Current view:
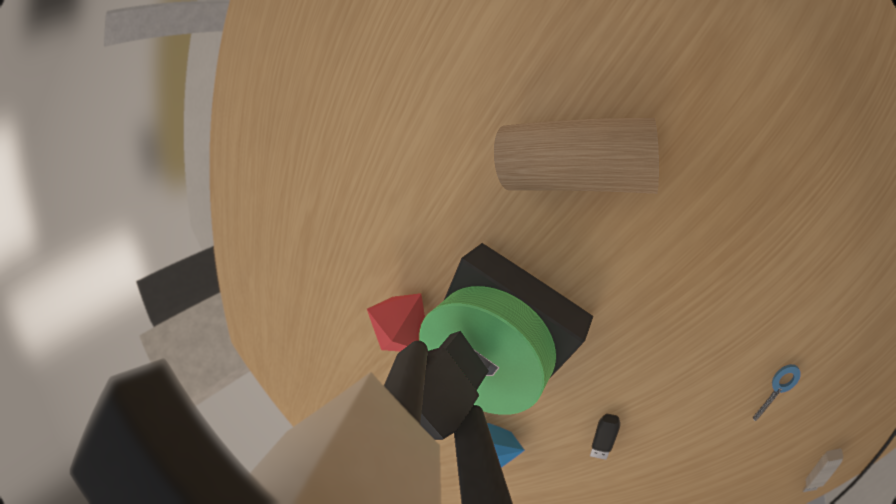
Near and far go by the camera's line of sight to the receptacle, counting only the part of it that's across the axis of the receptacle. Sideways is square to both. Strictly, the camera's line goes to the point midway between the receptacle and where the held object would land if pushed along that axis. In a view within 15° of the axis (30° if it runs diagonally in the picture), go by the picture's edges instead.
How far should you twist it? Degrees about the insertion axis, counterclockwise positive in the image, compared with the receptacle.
+31.1
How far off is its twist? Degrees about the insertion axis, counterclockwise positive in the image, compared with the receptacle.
-31.1
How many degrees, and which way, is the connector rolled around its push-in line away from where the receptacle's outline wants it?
31.1° clockwise.
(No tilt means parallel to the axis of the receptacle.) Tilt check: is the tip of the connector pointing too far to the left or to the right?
left
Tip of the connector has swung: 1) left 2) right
1
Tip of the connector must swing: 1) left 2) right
2
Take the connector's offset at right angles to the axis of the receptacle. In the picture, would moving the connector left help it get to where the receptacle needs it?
No
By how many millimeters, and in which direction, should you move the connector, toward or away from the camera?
7 mm away from the camera
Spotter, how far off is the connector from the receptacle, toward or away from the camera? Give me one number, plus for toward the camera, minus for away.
+7 mm
